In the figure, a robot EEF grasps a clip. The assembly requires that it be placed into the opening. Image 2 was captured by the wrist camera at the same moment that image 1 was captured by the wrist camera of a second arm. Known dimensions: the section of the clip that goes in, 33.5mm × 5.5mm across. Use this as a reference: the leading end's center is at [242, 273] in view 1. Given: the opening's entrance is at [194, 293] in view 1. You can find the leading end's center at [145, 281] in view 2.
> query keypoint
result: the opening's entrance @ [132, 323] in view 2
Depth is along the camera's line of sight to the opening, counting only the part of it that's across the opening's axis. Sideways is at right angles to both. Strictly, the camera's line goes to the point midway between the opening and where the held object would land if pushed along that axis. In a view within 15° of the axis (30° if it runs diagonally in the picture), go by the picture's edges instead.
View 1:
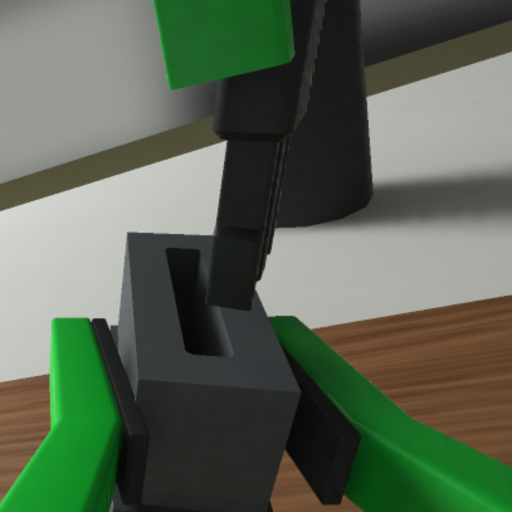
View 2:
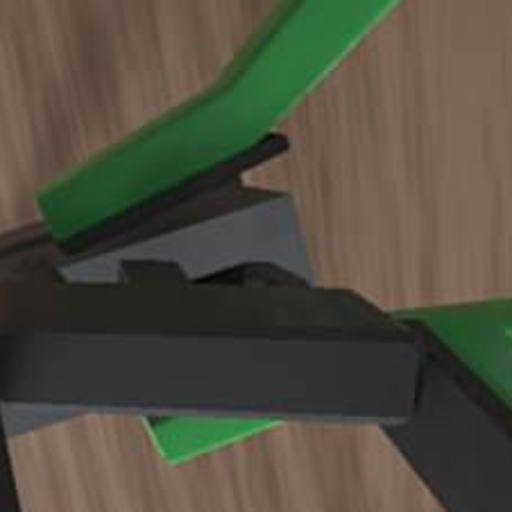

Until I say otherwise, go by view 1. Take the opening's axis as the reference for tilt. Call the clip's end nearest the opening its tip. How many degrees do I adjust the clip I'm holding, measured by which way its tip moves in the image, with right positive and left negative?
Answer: -2°

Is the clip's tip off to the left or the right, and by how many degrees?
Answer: The right, 2°

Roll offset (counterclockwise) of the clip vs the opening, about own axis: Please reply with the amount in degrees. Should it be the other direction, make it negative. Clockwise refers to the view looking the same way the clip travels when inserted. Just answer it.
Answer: -18

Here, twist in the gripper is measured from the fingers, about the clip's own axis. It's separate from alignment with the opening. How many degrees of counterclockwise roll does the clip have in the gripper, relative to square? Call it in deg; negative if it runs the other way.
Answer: 0

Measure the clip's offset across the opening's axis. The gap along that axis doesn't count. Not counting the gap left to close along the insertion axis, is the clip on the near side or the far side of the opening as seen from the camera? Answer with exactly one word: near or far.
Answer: near

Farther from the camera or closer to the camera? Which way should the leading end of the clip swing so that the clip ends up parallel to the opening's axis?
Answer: farther

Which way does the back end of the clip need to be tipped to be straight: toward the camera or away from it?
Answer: The back end needs to be tipped toward the camera.
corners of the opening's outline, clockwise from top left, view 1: [164, 247], [200, 249], [235, 357], [185, 354]
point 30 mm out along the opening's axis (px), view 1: [227, 95]
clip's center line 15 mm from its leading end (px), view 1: [257, 171]
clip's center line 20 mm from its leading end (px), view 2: [167, 319]
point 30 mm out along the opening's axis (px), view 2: [204, 379]
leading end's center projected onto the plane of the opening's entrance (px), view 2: [135, 275]
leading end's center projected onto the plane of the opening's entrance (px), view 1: [236, 302]

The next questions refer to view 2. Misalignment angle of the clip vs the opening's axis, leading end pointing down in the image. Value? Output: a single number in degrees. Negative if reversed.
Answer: -3

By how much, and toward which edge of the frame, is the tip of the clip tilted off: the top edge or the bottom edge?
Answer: 3° toward the top edge
